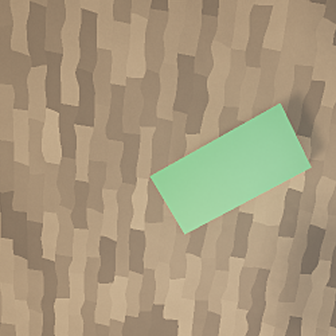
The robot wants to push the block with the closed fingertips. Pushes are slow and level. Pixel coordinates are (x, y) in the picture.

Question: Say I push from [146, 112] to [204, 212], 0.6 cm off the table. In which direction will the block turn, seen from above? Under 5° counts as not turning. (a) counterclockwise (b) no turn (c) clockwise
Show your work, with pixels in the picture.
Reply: In the picture, it goes mostly down.
The center of mass is at [235, 170].
The push's line passes left of the center of mass.
Pushing down, left of the center of mass, turns it counterclockwise.
Answer: a
